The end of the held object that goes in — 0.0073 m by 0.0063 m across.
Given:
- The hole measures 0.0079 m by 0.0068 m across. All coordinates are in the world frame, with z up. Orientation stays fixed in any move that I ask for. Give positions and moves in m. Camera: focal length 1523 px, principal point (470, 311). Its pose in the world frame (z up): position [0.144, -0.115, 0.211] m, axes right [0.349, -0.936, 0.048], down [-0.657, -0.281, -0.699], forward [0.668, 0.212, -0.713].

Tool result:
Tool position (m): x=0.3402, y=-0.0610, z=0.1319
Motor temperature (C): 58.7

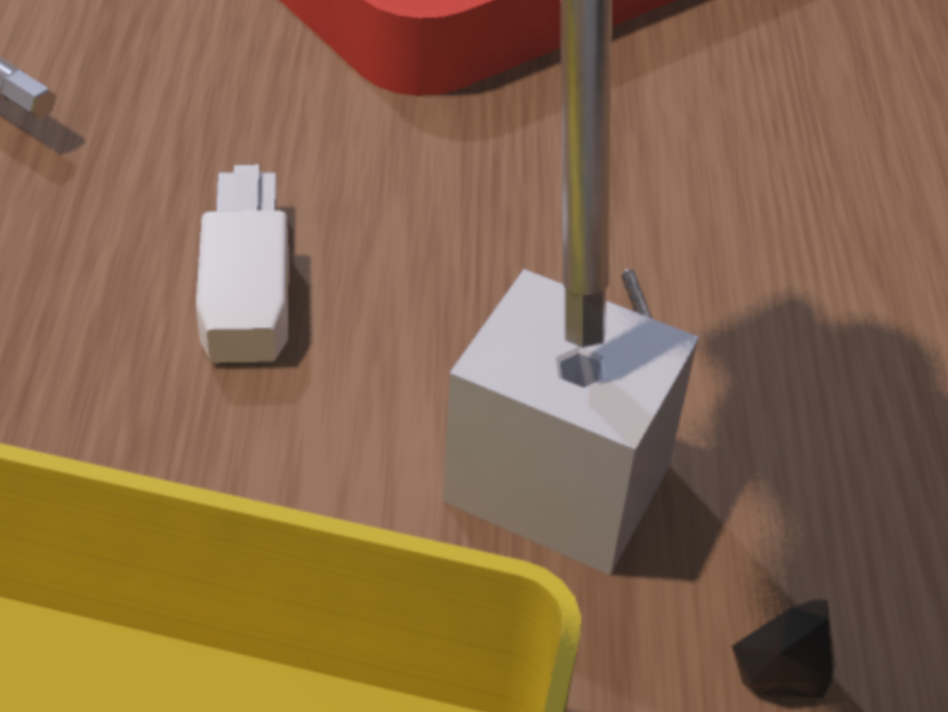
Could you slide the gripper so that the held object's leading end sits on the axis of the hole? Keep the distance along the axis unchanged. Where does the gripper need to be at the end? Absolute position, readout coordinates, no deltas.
x=0.3403, y=-0.0611, z=0.1319
